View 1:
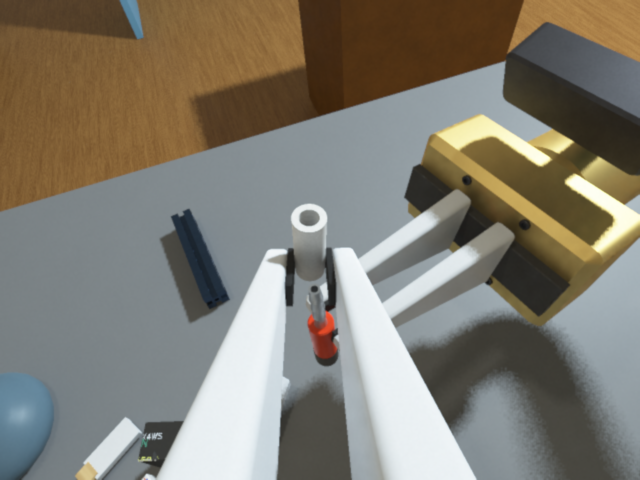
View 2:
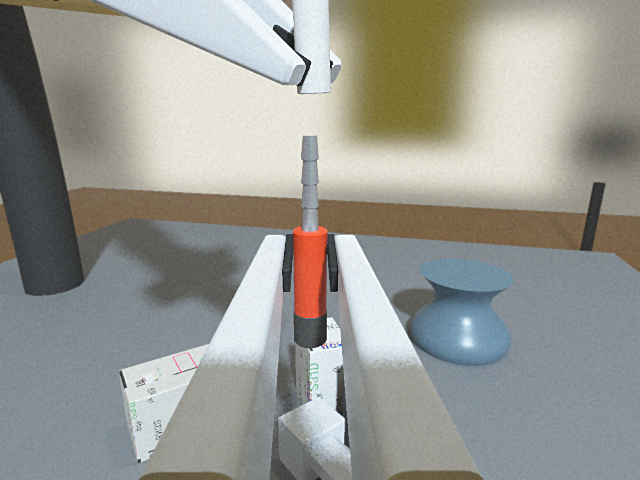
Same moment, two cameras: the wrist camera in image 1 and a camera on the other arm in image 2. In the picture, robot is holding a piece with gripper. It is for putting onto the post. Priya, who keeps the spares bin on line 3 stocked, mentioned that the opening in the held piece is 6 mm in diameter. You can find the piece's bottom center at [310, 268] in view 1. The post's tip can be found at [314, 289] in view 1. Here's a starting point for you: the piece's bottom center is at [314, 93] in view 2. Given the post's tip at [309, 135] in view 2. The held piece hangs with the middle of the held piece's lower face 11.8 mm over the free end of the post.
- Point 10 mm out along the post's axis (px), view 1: [311, 274]
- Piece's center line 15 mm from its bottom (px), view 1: [309, 242]
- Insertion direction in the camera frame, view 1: [0.09, 0.57, 0.82]
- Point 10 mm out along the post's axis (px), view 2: [309, 99]
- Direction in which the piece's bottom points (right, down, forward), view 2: [0.04, 0.93, 0.36]
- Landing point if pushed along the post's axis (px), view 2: [314, 135]
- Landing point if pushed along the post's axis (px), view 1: [313, 285]
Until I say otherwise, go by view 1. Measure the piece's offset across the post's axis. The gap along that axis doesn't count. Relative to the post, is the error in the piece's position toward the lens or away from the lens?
Away from the lens
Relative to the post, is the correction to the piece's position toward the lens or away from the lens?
Toward the lens
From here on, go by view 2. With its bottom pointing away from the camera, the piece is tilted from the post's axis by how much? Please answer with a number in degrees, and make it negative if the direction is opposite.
4
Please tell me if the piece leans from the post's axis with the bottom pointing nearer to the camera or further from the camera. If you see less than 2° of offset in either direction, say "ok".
Further
